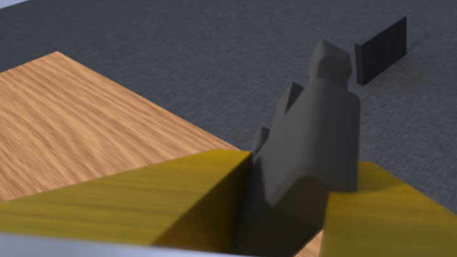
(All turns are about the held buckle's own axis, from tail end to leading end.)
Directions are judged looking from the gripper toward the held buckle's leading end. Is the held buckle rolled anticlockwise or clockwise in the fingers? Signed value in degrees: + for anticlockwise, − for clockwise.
-29
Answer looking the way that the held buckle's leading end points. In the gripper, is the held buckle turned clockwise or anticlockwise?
clockwise
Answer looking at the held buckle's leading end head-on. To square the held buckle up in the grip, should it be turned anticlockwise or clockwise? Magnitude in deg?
29° clockwise
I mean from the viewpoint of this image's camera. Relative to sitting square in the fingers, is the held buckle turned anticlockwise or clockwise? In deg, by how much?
29° clockwise
